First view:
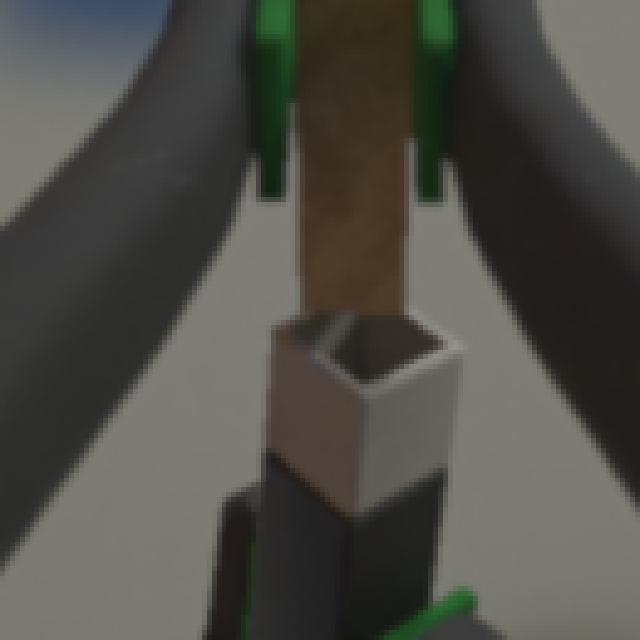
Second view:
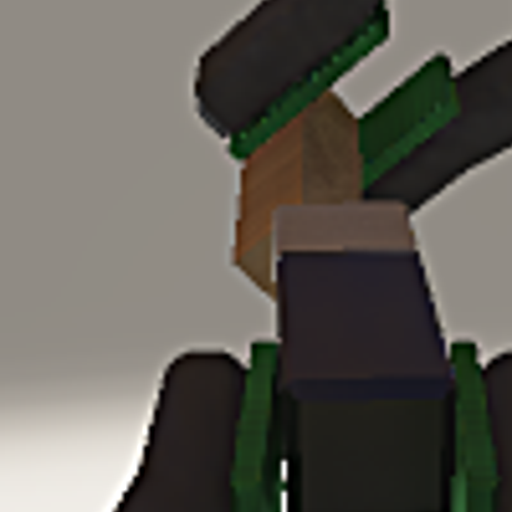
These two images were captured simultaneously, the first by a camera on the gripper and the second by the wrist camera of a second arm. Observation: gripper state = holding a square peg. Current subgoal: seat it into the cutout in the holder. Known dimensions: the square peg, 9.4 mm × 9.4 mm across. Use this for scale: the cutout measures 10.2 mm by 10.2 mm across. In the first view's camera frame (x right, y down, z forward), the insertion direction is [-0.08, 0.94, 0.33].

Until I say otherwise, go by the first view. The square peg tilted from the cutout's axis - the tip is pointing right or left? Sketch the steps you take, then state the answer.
Tip at (353,278)
20 mm back along its center line: (353,95)
If it were straight, that would be at (372,81)
The difference has a component of 16.6 px left
At about 11.57 px/mm, that's 16.6 / 11.57 = 1.4 mm
Its back end leans asin(1.4 / 20) = 4° that way, so its tip points right
Answer: right
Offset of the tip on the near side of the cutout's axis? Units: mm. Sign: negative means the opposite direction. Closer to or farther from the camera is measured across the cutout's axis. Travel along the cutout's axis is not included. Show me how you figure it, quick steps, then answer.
The first view: tip at (353,278), cutout at (368,335)
The second view: tip at (298,266), cutout at (340,264)
Let g be the gap along the axis, d the offset away from the first view's camera, and s the offset to the right in the first view
s ≈ -1.9 mm
In the first view it looks 4.9 mm out along the axis: 0.82 g + 0.57 d = 4.9
In the second view it looks 0.5 mm out along the axis: 0.38 g - 0.56 d - 0.74 s = 0.5
Solving: g = 3.3 mm, d = 3.9 mm
Answer: -3.9
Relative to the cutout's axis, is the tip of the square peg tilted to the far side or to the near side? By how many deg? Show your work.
If it were straight, the square peg would be seen about 58° from end-on
It's seen about 50° from end-on
Its back end leans 58 - 50 = 8° to the near side, so its tip points to the far side
Answer: far side, 8°
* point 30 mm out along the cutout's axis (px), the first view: (399,29)
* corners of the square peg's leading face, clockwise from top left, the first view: (304,245), (403,245), (405,314), (299,313)
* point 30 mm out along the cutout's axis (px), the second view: (325,168)
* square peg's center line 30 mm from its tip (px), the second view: (302,134)
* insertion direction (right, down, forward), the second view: [0.07, 0.46, -0.88]
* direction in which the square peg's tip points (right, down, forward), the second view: [0.02, 0.59, -0.81]
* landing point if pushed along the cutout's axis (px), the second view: (299,278)
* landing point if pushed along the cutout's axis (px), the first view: (350,309)
